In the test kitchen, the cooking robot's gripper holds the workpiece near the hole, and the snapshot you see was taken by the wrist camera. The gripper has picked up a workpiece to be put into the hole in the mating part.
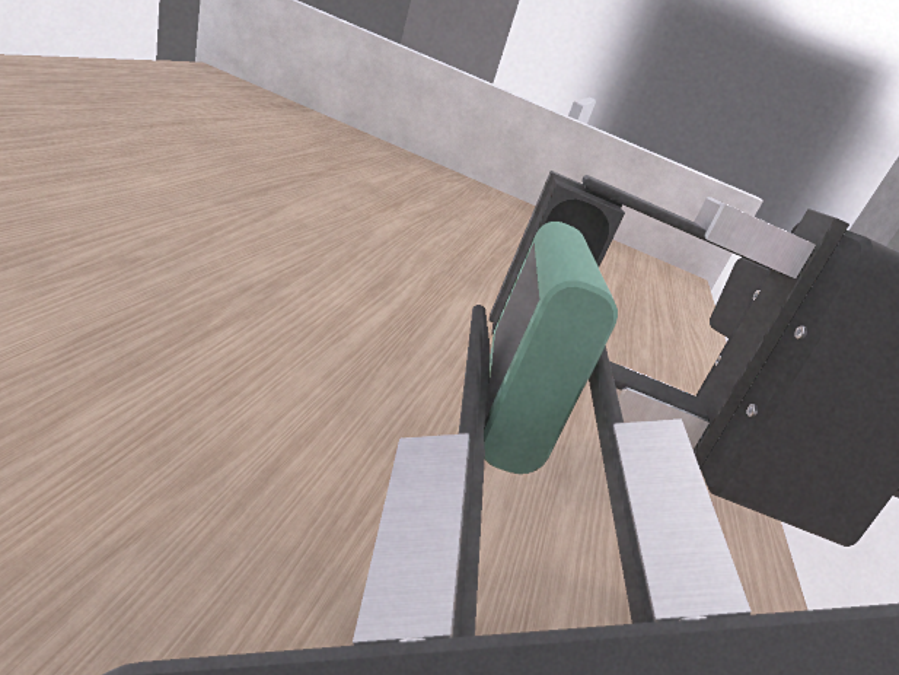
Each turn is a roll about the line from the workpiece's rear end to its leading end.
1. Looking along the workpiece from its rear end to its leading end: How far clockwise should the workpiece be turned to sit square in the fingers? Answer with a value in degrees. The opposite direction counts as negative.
-26
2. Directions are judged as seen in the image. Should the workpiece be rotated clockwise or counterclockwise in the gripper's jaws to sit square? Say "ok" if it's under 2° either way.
counterclockwise
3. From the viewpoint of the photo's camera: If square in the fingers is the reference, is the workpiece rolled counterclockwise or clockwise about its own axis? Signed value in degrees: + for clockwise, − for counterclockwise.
26
